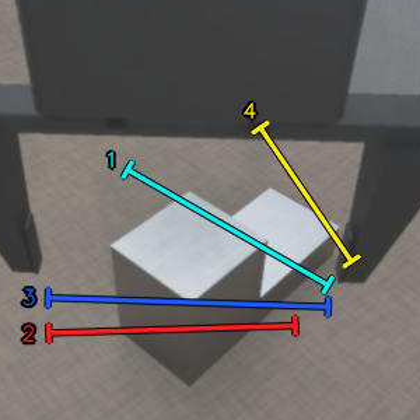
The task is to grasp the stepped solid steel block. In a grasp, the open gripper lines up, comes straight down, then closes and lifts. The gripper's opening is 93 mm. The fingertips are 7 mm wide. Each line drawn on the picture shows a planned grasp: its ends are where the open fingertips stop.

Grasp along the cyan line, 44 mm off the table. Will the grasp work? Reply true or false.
true
